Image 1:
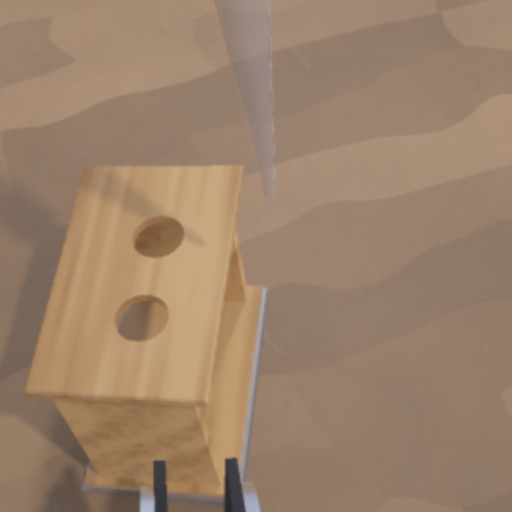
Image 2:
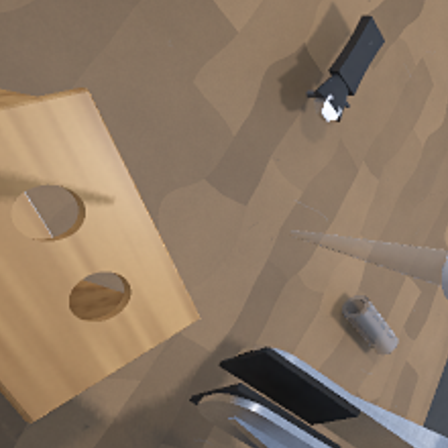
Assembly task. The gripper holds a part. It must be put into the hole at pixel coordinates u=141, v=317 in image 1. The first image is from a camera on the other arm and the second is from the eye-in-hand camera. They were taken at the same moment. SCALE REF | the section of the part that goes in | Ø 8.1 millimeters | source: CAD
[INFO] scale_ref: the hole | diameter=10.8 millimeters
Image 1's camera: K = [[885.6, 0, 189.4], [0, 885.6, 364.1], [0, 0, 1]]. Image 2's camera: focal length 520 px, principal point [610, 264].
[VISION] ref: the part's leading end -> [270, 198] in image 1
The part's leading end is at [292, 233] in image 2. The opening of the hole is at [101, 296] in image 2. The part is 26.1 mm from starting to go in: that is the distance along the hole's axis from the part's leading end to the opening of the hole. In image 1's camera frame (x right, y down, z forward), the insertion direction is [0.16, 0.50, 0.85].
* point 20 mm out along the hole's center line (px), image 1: [117, 254]
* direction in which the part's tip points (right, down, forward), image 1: [0.17, 0.54, 0.82]
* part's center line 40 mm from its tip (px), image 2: [440, 267]
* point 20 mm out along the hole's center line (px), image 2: [172, 320]
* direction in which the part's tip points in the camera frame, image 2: [-0.94, -0.20, 0.28]
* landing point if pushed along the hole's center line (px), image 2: [206, 211]
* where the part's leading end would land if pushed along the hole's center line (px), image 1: [281, 289]
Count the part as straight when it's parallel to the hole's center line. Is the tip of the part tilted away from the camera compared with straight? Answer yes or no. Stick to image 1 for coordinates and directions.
no
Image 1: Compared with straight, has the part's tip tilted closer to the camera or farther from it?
Closer to the camera.
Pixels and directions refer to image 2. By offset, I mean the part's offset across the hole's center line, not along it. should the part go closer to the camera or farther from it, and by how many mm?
closer to the camera, 12.4 mm
